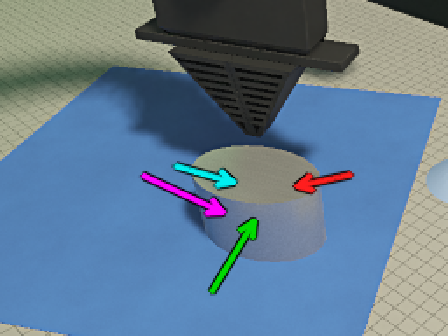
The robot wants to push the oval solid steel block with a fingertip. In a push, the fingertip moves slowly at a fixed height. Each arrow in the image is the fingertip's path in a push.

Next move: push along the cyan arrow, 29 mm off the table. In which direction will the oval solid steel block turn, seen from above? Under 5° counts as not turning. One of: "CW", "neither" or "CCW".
neither

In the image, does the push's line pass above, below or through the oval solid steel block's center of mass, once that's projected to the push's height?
Through it

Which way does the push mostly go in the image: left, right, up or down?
right

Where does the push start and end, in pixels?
From (176, 166) to (233, 182)
